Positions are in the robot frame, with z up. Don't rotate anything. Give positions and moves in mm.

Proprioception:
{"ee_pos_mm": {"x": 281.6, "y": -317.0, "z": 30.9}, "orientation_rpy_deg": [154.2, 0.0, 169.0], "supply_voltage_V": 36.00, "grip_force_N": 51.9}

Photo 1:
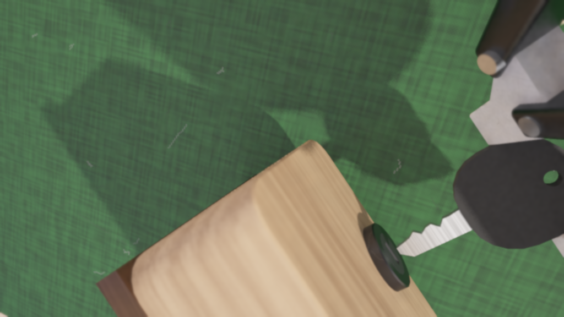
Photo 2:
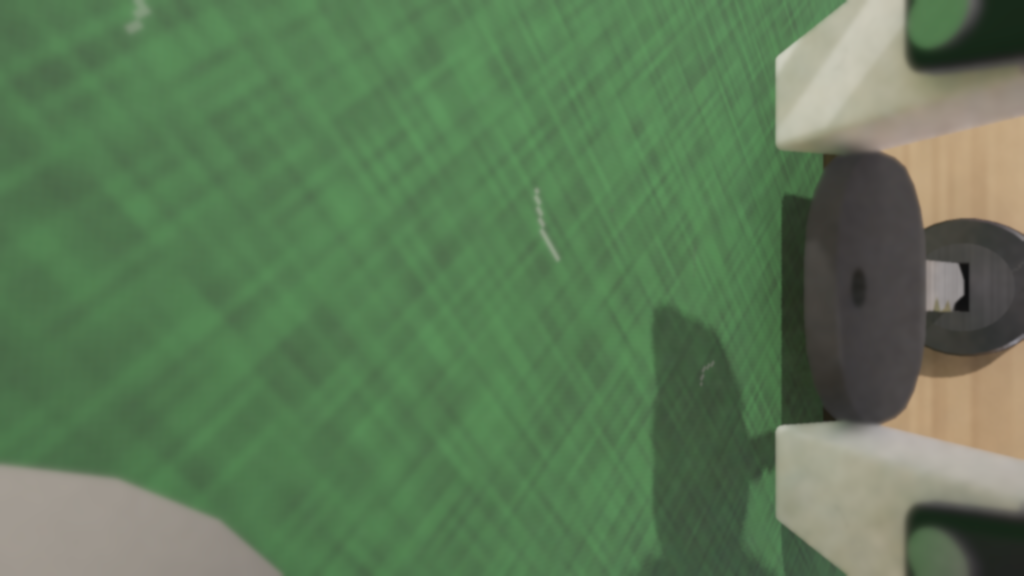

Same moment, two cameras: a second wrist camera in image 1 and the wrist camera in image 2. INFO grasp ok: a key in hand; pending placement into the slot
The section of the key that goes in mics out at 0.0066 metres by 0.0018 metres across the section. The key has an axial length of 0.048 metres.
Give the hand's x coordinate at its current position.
281.6

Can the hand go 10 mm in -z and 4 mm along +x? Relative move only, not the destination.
{"x": 4.0, "y": 0.0, "z": -10.0}
